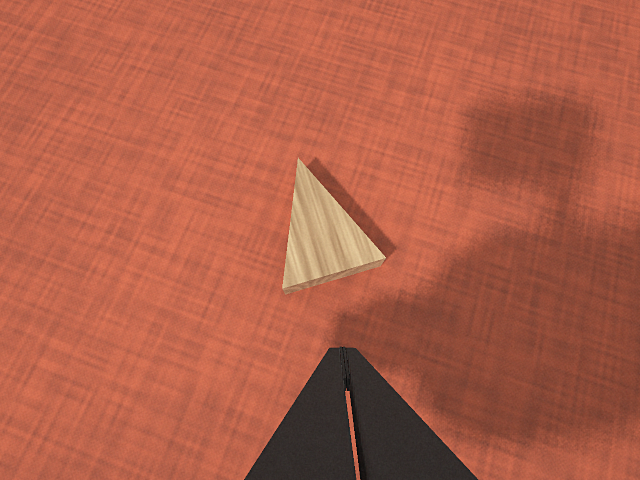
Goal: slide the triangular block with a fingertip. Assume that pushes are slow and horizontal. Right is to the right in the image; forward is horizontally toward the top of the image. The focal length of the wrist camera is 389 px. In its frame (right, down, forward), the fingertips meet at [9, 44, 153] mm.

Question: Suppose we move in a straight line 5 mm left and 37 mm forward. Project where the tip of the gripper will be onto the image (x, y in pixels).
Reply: [329, 261]

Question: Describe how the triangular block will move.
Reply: It slides along with almost no turn.

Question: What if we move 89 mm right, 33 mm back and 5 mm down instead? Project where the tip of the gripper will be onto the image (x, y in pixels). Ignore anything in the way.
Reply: [574, 442]

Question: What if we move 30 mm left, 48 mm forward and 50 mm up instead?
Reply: [251, 186]

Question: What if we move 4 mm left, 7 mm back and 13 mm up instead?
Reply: [334, 371]
